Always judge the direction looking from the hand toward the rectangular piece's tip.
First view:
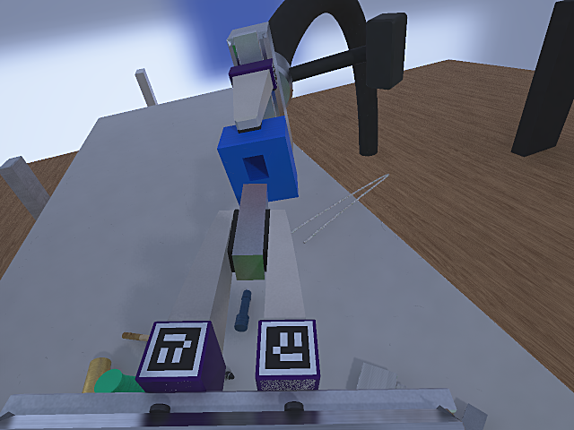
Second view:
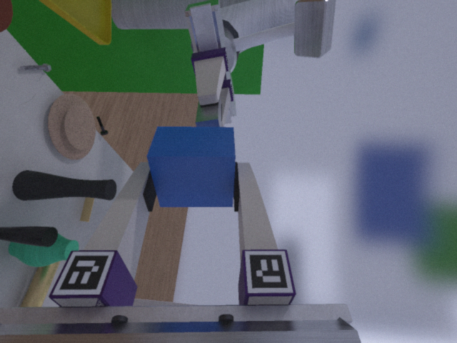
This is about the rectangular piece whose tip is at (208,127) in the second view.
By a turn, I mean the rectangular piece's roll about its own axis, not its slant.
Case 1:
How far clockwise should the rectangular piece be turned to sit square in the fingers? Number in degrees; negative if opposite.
0

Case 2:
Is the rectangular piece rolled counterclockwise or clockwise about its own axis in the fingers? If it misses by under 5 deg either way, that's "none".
none

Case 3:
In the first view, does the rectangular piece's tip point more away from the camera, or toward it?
Away
